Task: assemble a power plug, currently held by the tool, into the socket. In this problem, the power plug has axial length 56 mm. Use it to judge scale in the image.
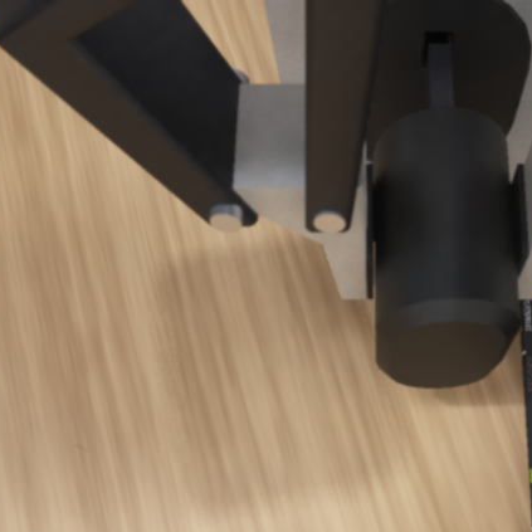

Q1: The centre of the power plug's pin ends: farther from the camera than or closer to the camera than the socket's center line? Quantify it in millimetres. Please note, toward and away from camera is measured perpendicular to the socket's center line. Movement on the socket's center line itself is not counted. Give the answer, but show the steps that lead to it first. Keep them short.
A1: Leading end at (432, 103), socket at (432, 98)
Gap along the axis ≈ 1.6 mm
Pushed straight in, it lands at (432, 97)
Its miss has a component of 1.4 px closer to the camera
Scale that way ≈ 3.89 px/mm
Offset = 1.4 / 3.89 = 0.4 mm
=> closer, 0.4 mm

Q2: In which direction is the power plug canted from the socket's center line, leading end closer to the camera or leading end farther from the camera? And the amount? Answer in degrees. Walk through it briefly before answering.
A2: Leading end at (432, 103)
50 mm back along its center line: (442, 327)
If it were straight, that would be at (442, 327)
The difference has a component of 0.0 px farther from the camera
At about 2.28 px/mm, that's 0.0 / 2.28 = 0.0 mm
Its rear end leans asin(0.0 / 50) = 0° that way
=> 0°

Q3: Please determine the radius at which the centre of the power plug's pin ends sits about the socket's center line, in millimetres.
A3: 0.4 mm
